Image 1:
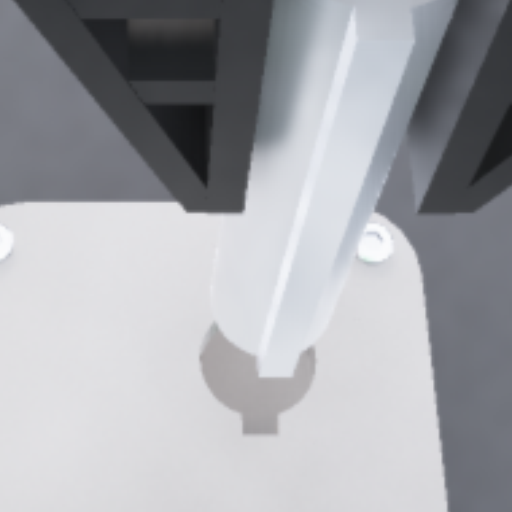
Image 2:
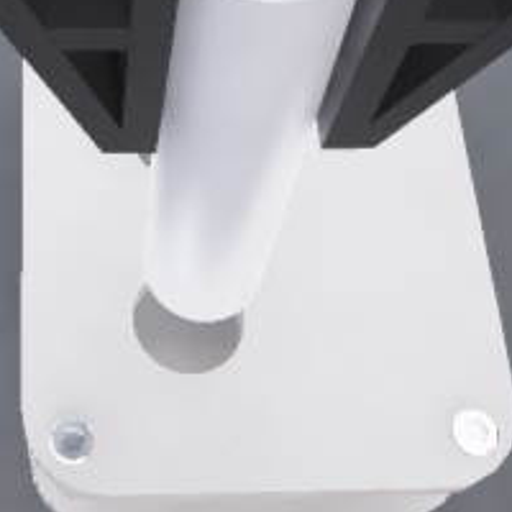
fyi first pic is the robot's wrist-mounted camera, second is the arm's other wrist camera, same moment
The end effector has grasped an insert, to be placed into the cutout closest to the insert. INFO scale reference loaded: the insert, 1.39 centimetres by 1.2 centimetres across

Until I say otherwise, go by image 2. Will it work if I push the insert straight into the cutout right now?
Yes. It's lined up and straight, so guide it straight in.
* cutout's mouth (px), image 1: (257, 359)
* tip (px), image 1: (271, 298)
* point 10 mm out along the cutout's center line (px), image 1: (264, 328)
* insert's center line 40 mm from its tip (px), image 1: (326, 95)
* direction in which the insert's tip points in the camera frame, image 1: [-0.02, 0.50, 0.86]
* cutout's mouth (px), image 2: (188, 317)
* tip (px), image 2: (202, 263)
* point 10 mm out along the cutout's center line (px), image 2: (196, 290)
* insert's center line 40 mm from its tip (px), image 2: (240, 76)
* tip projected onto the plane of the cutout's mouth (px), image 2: (188, 318)
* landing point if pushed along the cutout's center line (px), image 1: (258, 359)
